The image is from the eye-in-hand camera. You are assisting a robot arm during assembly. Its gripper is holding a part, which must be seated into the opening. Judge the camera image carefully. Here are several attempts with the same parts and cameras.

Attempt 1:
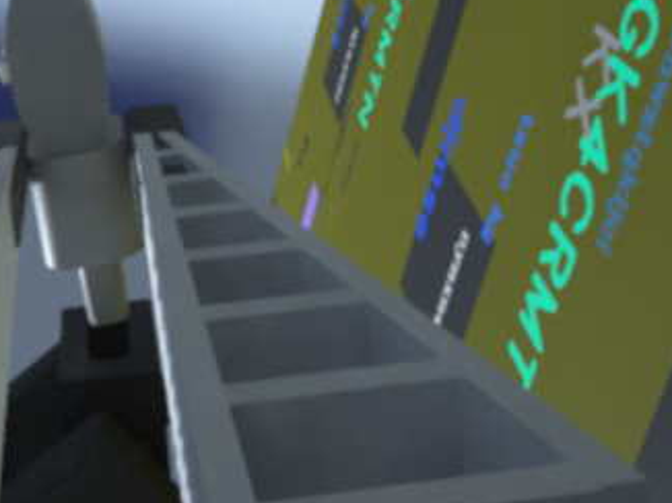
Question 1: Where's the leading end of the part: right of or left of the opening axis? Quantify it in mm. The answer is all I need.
0.6 mm right
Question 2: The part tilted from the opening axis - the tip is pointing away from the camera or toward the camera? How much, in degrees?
0°
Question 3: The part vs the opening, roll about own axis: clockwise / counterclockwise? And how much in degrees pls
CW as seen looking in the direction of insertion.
0°

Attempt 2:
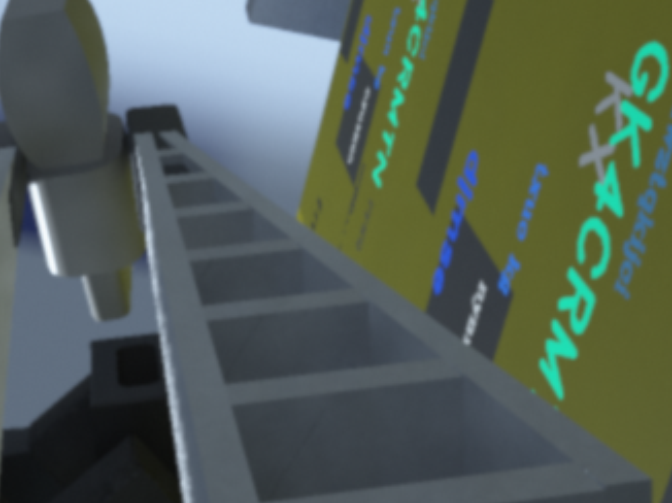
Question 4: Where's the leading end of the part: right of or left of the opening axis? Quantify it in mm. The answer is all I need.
2.5 mm left
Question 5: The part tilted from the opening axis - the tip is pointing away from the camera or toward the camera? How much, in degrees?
14° away
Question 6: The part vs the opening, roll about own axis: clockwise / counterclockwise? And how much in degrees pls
6° clockwise

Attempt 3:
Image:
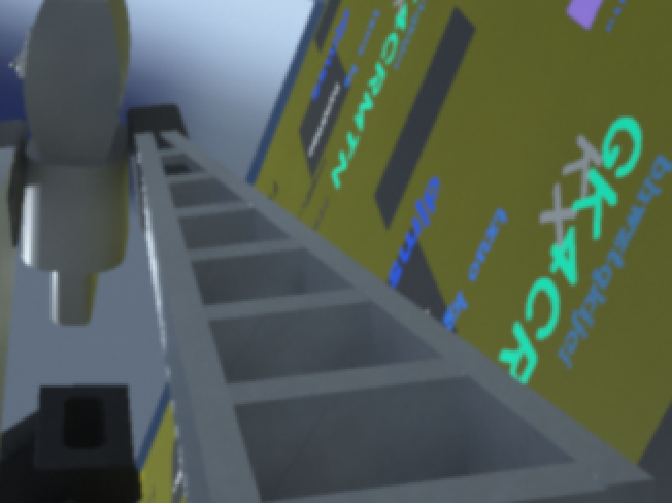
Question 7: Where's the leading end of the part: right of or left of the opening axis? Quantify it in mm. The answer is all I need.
1.6 mm left
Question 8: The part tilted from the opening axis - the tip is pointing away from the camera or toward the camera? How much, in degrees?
7° away
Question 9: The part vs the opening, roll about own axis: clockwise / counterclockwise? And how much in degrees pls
7° clockwise
